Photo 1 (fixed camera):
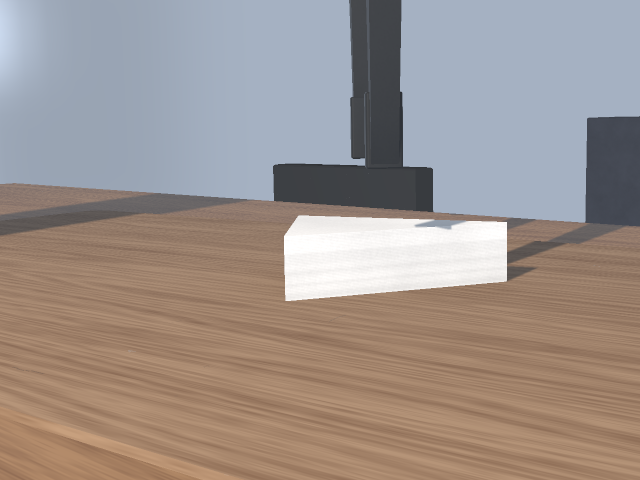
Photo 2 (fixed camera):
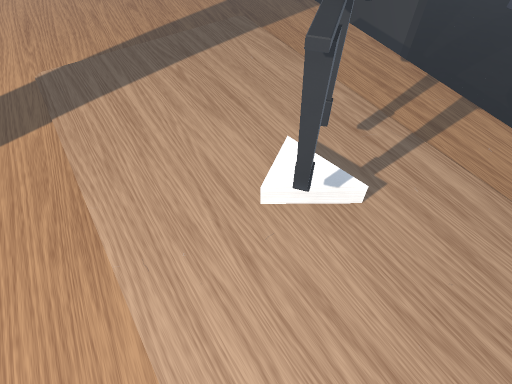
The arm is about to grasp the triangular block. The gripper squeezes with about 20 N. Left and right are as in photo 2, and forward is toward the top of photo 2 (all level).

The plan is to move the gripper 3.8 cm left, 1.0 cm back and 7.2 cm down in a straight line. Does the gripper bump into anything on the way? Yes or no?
Yes
